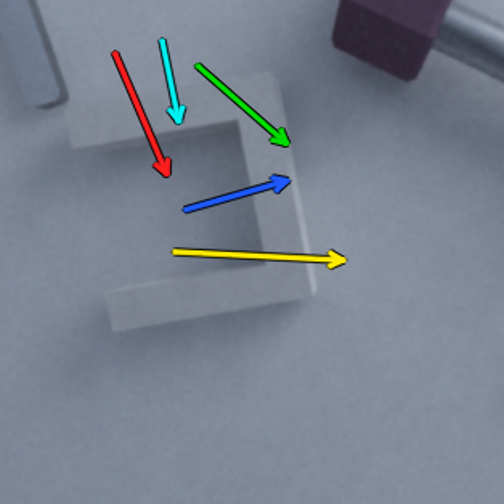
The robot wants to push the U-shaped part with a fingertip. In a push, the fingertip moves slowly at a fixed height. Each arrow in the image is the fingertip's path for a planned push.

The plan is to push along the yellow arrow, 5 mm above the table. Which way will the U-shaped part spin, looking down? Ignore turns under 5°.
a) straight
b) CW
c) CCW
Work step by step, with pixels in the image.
The push goes from [174, 251] to [342, 260].
In the image, it goes mostly right.
The center of mass is at [217, 200]. Projected to the push's height, it's at [222, 200].
The push's line passes below the center of mass.
Pushing right, below the center of mass, turns it counterclockwise.
Answer: c
